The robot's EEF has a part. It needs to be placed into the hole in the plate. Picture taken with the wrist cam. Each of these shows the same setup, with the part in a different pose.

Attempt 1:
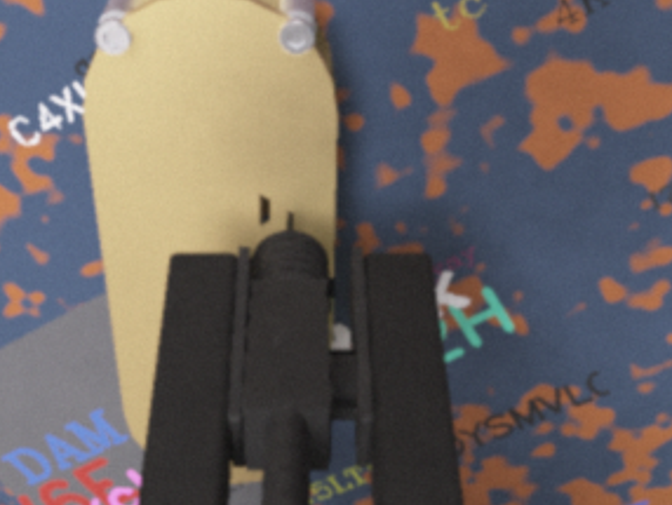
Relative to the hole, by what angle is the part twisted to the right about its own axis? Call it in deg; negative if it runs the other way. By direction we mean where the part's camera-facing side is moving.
0
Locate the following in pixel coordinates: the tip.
(290, 222)
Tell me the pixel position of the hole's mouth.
(264, 210)

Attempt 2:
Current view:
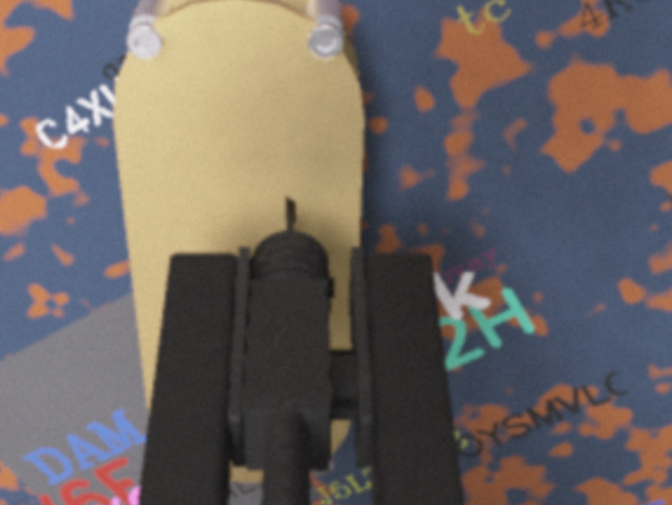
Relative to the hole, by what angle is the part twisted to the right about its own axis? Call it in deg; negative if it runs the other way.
0
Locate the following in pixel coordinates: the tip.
(290, 222)
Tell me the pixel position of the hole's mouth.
(290, 212)
